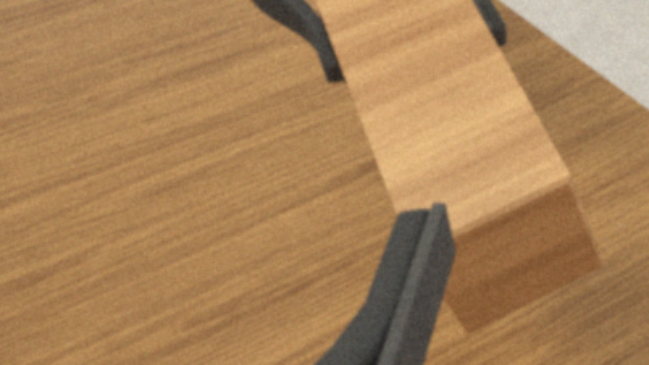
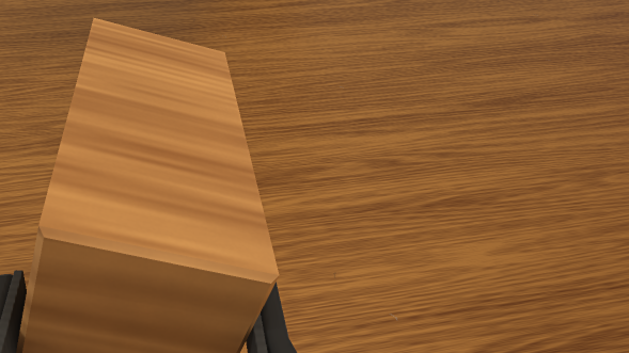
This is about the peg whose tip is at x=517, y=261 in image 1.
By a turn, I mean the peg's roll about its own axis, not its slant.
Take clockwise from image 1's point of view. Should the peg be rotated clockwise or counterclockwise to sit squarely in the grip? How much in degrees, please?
Clockwise, 15°

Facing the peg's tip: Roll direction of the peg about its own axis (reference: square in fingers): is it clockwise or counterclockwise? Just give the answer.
Counterclockwise

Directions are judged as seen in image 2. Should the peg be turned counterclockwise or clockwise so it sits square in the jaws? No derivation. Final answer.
Counterclockwise

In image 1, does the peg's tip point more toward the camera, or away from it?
Toward
